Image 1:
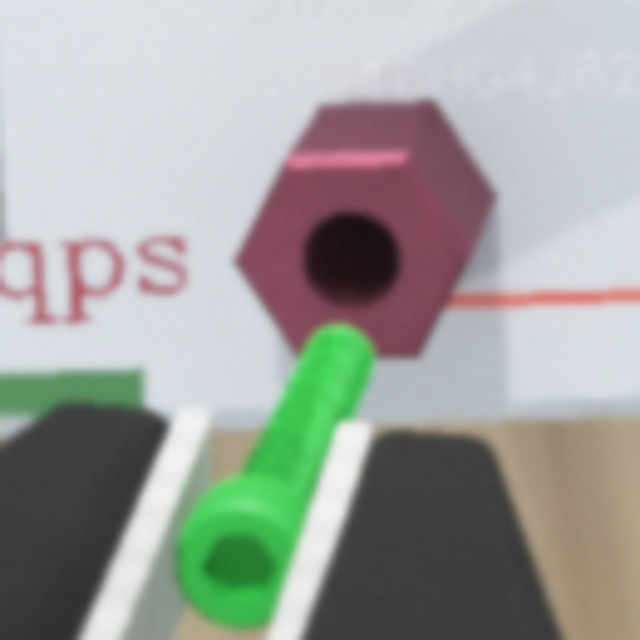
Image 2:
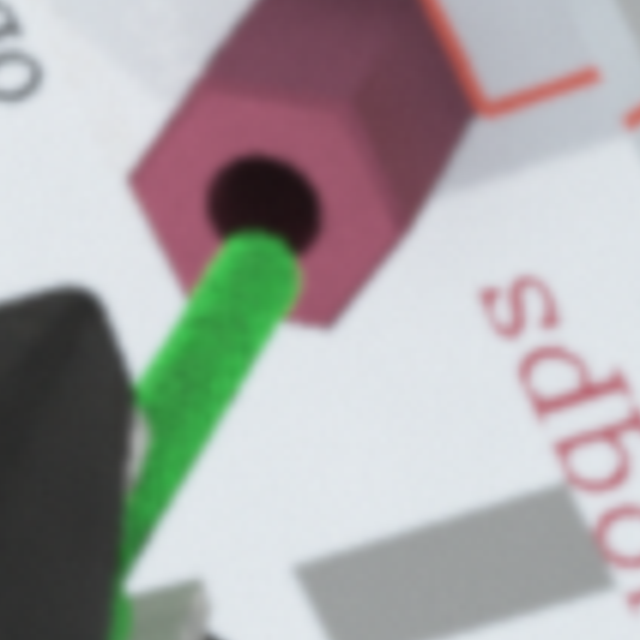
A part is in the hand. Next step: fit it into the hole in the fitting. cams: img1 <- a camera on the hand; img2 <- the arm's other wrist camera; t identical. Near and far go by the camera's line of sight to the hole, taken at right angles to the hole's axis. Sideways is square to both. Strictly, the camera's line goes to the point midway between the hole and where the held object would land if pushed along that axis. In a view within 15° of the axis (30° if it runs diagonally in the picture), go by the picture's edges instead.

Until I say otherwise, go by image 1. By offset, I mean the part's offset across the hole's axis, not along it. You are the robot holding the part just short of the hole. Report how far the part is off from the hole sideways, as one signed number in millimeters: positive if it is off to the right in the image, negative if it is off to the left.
+1.5 mm
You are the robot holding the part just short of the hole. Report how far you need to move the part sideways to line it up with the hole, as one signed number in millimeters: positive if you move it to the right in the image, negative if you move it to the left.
-1.5 mm
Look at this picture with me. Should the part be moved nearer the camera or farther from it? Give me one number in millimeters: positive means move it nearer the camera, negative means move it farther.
+1.7 mm
